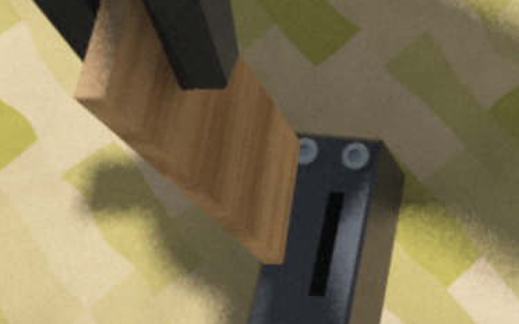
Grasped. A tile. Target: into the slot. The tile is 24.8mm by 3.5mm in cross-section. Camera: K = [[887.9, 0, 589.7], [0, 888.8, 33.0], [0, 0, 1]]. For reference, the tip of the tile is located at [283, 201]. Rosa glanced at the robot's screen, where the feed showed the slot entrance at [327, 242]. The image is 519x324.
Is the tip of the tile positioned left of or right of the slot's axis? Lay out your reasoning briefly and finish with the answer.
Tip at [283, 201], slot at [327, 242]
Gap along the axis ≈ 43.2 mm
Pushed straight in, it lands at [333, 240]
Its miss has a component of 6.2 px right
Scale that way ≈ 4.16 px/mm
Offset = 6.2 / 4.16 = 1.5 mm
Final answer: right
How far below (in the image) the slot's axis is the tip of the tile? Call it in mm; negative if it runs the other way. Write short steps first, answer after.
Tip at [283, 201], slot at [327, 242]
Gap along the axis ≈ 43.2 mm
Pushed straight in, it lands at [333, 240]
Its miss has a component of 2.5 px up in the image
Scale that way ≈ 4.2 px/mm
Offset = 2.5 / 4.2 = 0.6 mm
Final answer: -0.6
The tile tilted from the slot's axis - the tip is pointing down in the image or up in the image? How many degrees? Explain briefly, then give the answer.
Tip at [283, 201]
50 mm back along its center line: [191, 95]
If it were straight, that would be at [186, 126]
The difference has a component of 31.5 px up in the image
At about 6.58 px/mm, that's 31.5 / 6.58 = 4.8 mm
Its back end leans asin(4.8 / 50) = 6° that way, so its tip points down in the image
Final answer: 6° down
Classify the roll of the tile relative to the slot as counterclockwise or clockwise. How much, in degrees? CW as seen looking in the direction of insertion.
6° counterclockwise
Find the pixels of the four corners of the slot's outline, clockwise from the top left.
[329, 191], [345, 192], [324, 297], [308, 295]
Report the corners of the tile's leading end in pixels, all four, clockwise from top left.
[283, 142], [300, 142], [283, 263], [264, 264]
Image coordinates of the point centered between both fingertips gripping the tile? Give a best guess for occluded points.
[174, 77]
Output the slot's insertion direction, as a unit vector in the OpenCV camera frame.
[-0.03, 0.39, 0.92]
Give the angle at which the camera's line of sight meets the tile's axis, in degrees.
25
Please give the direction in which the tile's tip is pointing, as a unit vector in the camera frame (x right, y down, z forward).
[-0.03, 0.48, 0.88]
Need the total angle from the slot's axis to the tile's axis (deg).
6
